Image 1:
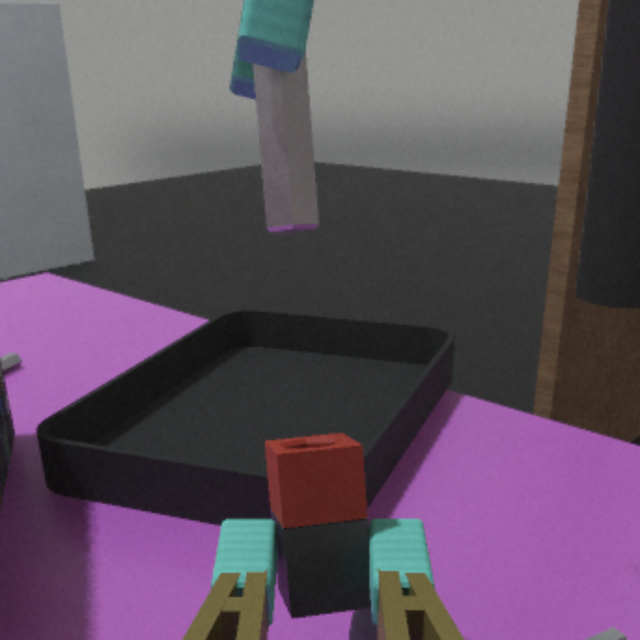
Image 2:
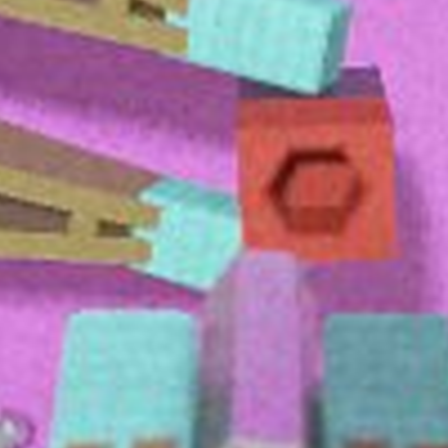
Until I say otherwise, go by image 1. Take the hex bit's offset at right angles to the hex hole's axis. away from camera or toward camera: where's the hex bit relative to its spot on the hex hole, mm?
toward camera, 5 mm

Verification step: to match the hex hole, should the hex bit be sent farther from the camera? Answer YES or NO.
YES

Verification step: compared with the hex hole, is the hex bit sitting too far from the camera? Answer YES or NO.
NO
